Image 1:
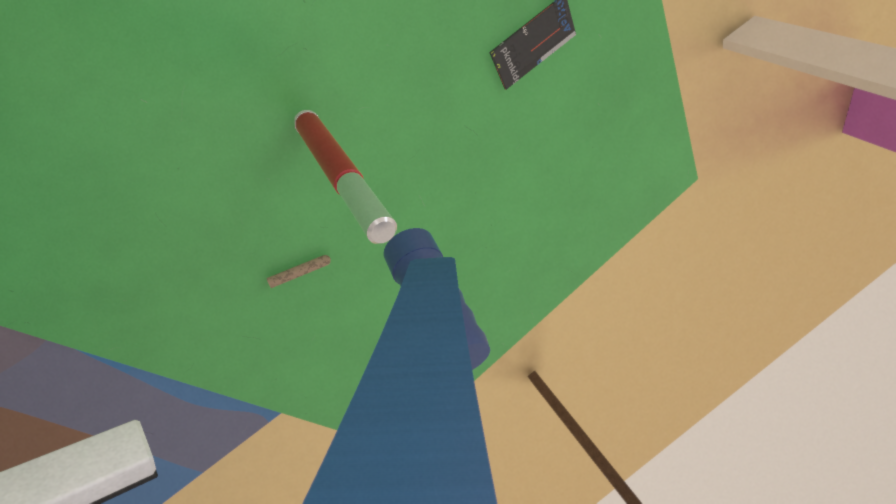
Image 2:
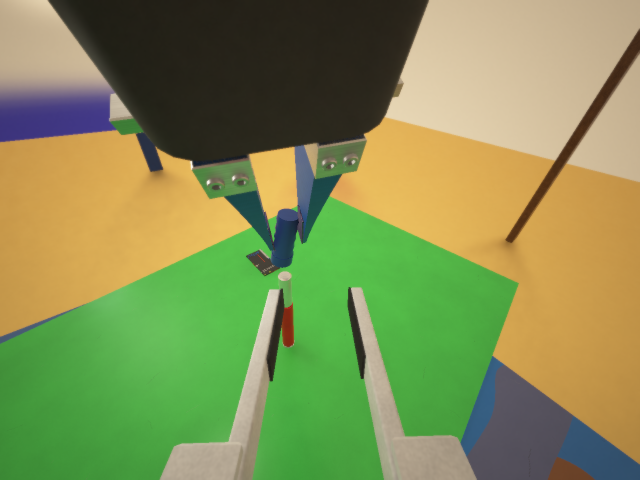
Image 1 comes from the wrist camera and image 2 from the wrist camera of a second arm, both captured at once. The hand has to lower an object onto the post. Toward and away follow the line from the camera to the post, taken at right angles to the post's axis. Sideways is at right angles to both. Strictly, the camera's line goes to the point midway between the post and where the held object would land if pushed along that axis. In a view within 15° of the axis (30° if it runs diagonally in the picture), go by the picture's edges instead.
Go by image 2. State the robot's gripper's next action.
Swing the object's tail end 9° left and 4° away from the camera, pivoting on its leading end. Shift the object 2.0 mm right and 3.5 mm toward the camera. Then push it straight on.

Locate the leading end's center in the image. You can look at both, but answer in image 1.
[408, 247]

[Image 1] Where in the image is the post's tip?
[383, 232]

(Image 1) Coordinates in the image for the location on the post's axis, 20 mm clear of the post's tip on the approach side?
[405, 264]

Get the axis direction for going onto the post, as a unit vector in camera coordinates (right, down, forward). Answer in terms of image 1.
[-0.46, -0.56, 0.69]

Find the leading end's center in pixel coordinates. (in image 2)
[281, 260]

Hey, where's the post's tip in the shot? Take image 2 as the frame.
[284, 275]

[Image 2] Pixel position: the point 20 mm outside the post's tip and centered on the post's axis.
[283, 257]

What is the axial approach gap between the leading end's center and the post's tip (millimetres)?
14.1 mm

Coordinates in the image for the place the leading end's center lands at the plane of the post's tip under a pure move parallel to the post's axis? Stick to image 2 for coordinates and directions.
[282, 272]

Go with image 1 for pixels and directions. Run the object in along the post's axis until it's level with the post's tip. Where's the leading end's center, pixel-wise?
[392, 225]
